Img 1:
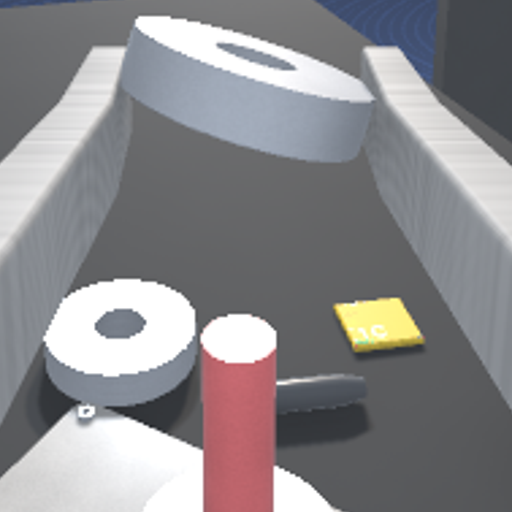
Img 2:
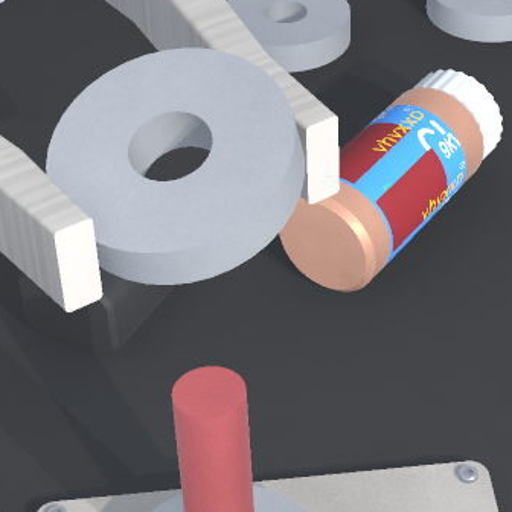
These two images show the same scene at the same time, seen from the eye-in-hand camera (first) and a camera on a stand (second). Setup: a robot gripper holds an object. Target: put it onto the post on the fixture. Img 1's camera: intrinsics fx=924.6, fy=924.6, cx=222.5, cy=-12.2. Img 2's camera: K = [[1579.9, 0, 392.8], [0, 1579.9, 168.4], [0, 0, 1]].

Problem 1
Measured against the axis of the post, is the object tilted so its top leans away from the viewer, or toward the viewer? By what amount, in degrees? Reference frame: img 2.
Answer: Toward, 17 degrees
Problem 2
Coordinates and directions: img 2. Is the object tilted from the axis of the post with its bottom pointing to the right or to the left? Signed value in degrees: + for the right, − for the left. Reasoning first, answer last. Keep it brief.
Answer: Bottom at [183, 180]
10 mm back along its center line: [171, 149]
If it were straight, that would be at [180, 137]
The difference has a component of 9.3 px to the left
At about 5.38 px/mm, that's 9.3 / 5.38 = 1.7 mm
Its top leans asin(1.7 / 10) = 10° that way, so its bottom points to the right
Final answer: 10
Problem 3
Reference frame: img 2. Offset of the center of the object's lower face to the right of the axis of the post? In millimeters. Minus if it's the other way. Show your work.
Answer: Bottom at [183, 180], post at [209, 391]
Gap along the axis ≈ 52.5 mm
Pushed straight on, it lands at [201, 380]
Its miss has a component of 6.4 px to the left
Scale that way ≈ 4.79 px/mm
Offset = 6.4 / 4.79 = 1.3 mm
Final answer: -1.3
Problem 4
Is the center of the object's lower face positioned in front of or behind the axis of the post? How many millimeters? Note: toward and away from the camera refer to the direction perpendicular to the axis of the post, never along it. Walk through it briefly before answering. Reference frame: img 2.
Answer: Img 2: bottom at [183, 180], post at [209, 391]
Img 1: bottom at [238, 112], post at [239, 338]
Let g be the gap along the axis, d the offset away from img 2's camera, and s the offset to the right in img 2
s ≈ -1.3 mm
In img 2 it looks 40.5 mm out along the axis: 0.72 g + 0.69 d = 40.5
In img 1 it looks 39.8 mm out along the axis: 0.8 g - 0.53 d + 0.28 s = 39.8
Solving: g = 52.7 mm, d = 3.7 mm
Final answer: Behind, 3.7 mm
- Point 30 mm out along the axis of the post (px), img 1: [240, 209]
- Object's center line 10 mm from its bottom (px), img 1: [253, 62]
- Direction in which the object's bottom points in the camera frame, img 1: [-0.29, 0.95, 0.09]
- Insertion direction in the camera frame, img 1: [0.00, 0.96, 0.28]
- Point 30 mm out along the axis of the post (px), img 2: [199, 281]
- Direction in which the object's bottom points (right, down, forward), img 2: [0.12, 0.58, 0.81]
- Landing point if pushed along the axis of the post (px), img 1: [236, 350]
